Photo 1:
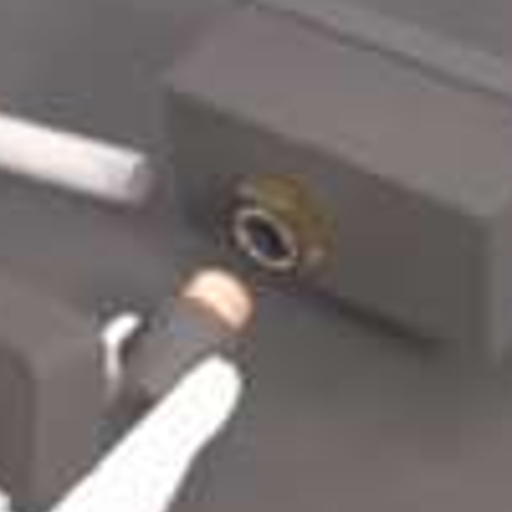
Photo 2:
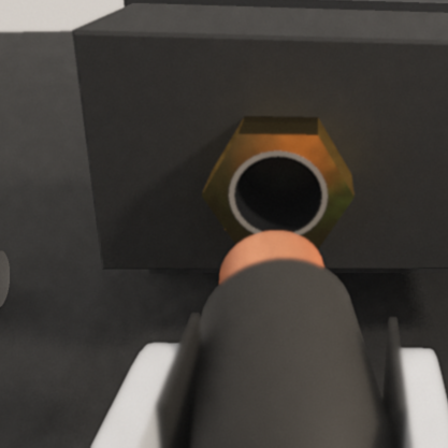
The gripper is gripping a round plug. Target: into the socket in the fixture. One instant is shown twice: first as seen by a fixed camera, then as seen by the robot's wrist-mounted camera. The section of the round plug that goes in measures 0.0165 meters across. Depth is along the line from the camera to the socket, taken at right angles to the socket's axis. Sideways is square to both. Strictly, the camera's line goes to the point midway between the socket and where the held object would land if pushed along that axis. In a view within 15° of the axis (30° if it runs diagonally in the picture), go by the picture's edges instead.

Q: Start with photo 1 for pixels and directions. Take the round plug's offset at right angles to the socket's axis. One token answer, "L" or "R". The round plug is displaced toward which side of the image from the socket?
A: R
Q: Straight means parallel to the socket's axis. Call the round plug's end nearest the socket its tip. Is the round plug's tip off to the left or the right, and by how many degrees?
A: The left, 6.8°
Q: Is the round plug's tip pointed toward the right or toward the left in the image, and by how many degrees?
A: Toward the left, 6.8°
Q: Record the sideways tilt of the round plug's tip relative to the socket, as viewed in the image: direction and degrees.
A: Left, 6.8°
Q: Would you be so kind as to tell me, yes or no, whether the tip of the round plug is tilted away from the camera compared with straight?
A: Yes
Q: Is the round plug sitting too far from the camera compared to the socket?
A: Yes
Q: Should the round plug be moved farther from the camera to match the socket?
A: No
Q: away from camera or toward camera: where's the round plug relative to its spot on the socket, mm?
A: away from camera, 3 mm
